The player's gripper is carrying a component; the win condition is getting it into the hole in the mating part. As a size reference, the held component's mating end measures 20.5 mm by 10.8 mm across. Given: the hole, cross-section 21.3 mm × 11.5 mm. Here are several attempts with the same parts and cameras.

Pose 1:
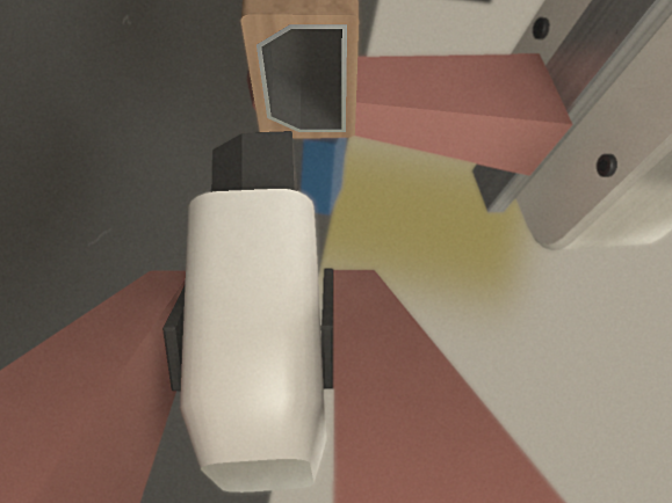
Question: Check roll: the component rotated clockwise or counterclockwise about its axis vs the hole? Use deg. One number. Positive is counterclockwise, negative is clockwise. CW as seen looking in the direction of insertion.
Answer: 0

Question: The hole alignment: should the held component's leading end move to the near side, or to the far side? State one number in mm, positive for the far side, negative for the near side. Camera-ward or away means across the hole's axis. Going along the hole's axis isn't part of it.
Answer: -0.9
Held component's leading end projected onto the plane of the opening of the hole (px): [263, 85]
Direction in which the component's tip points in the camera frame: [-0.07, -0.91, 0.40]
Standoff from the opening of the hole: 17.2 mm

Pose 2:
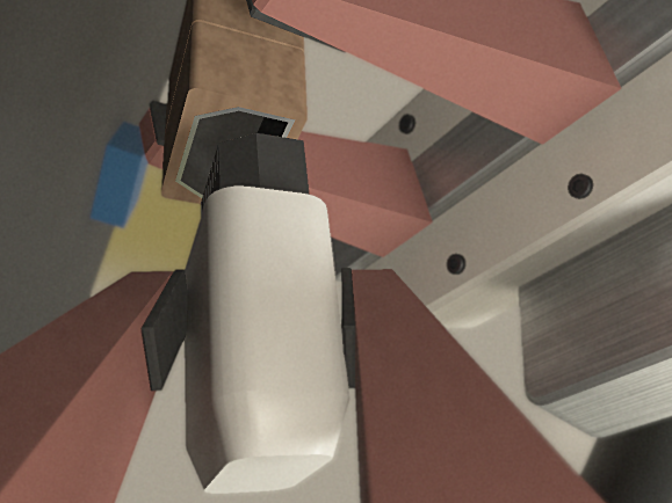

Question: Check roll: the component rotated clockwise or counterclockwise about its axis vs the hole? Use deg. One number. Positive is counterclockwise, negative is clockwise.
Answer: 2

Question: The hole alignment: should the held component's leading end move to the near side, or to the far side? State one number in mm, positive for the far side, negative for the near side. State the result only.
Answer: 1.4
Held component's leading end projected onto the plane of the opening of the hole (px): [246, 154]
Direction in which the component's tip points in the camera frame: [-0.12, -0.91, 0.41]
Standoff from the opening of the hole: 4.4 mm

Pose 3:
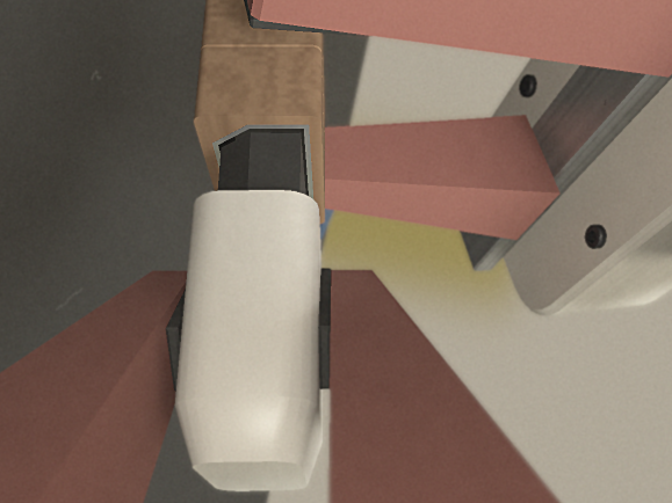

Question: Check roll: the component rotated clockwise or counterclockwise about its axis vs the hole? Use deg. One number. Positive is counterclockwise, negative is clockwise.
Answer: 0

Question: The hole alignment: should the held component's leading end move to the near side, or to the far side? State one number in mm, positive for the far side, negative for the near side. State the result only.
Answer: 0.0
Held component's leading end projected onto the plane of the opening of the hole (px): [267, 177]
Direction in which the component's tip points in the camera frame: [-0.02, -0.92, 0.40]
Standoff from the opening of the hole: 0.2 mm

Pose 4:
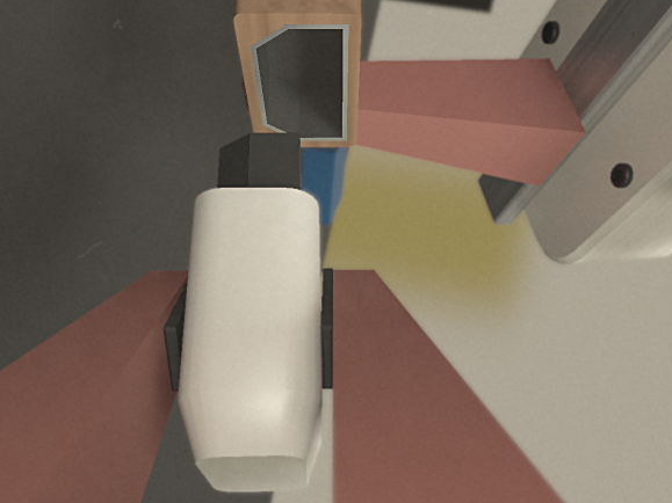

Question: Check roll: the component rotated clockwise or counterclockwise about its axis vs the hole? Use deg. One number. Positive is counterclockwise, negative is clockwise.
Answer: -2

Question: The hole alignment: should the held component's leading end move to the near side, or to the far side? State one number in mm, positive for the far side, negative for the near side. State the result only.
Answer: -6.6
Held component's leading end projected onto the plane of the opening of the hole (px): [266, 117]
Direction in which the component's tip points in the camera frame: [-0.04, -0.90, 0.43]
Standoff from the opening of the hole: 11.3 mm

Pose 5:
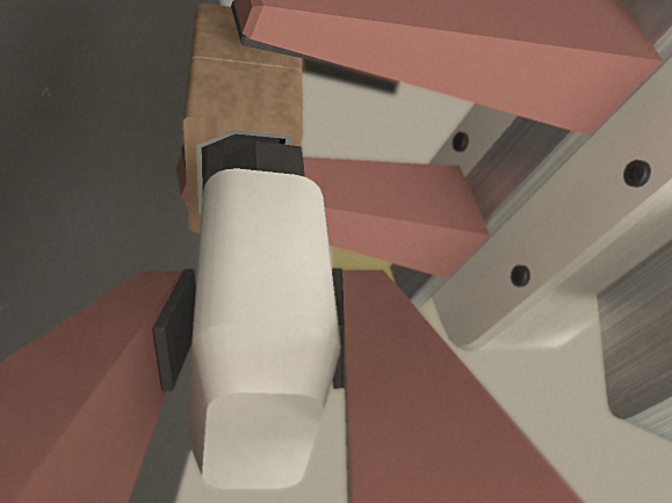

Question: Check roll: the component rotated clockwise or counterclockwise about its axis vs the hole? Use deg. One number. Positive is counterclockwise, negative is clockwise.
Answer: -2

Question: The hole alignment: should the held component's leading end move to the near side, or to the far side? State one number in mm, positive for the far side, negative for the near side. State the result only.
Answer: -0.2
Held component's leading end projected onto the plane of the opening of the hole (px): [257, 186]
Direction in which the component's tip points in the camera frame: [-0.10, -0.75, 0.65]
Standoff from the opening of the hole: 2.3 mm

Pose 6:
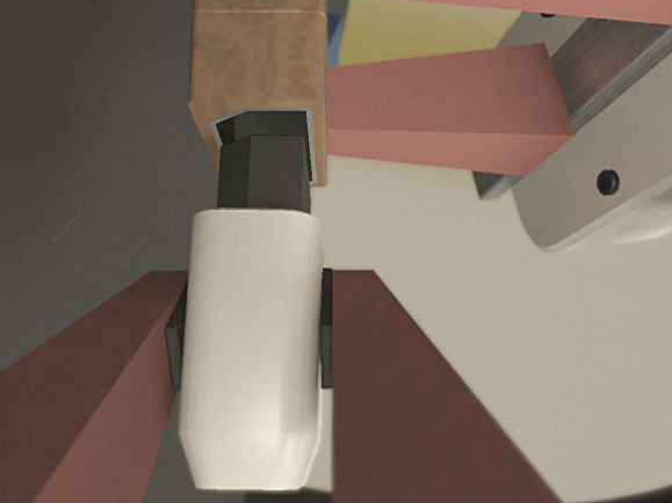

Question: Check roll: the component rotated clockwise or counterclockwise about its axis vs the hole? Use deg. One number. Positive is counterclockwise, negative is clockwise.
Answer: 0

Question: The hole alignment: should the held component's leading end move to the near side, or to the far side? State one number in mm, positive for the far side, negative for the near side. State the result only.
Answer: -1.8
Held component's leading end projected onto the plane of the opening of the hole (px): [269, 155]
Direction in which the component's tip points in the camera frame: [0.01, -0.98, 0.21]
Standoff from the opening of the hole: 2.0 mm

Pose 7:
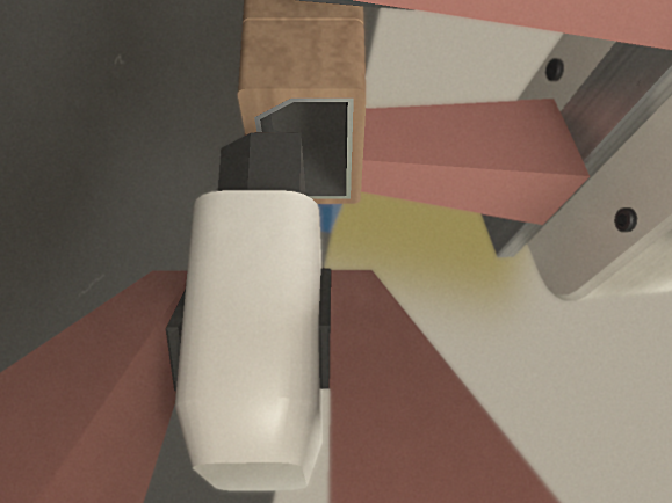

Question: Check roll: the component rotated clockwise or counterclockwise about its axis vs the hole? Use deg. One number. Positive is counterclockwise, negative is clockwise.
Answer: 0

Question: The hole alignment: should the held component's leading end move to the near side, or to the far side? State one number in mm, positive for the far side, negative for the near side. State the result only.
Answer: -2.5
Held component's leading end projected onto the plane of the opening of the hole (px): [267, 162]
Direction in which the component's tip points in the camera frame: [-0.02, -0.92, 0.39]
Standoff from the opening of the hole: 2.6 mm

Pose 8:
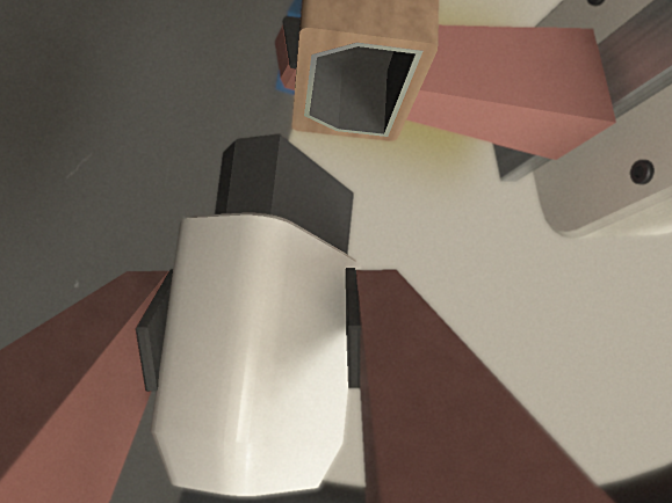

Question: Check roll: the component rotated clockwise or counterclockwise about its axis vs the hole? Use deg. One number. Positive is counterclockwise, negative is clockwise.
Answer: 33

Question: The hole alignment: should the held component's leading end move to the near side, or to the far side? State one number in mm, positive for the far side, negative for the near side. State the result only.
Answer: -4.4
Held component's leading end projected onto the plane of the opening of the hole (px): [291, 103]
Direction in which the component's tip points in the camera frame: [0.10, -0.98, 0.15]
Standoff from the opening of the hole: 9.5 mm
